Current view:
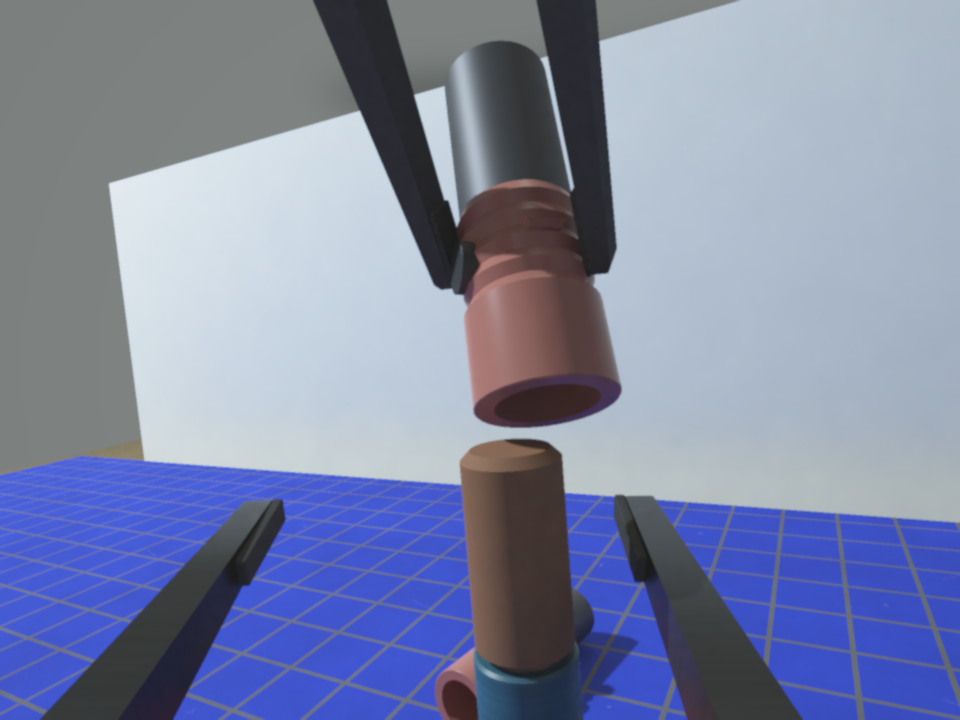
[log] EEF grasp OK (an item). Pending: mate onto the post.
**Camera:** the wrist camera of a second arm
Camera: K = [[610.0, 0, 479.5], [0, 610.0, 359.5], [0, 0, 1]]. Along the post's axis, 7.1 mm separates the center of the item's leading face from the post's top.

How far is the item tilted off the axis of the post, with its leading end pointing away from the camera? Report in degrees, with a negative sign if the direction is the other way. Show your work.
If it were straight, the item would be seen about 81° from end-on
It's seen about 109° from end-on
Its tail end leans 109 - 81 = 28° away from the camera, so its leading end points toward the camera
Final answer: -28
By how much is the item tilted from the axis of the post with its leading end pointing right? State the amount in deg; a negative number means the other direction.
+4
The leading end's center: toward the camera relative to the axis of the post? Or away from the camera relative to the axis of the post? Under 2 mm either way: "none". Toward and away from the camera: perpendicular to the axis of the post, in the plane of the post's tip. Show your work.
Leading end at [547, 404], post at [509, 447]
Gap along the axis ≈ 7.1 mm
Pushed straight on, it lands at [549, 439]
Its miss has a component of 5.2 px away from the camera
Scale that way ≈ 1.14 px/mm
Offset = 5.2 / 1.14 = 4.6 mm
Final answer: Away
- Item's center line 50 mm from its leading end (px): [514, 201]
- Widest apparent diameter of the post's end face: 82 px
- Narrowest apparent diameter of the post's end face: 19 px
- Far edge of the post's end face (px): [510, 438]
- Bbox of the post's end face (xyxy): [469, 438, 550, 458]
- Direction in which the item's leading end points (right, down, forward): [0.11, 0.91, -0.40]
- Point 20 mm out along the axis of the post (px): [501, 344]
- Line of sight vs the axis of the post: 77°
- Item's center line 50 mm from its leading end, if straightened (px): [528, 146]
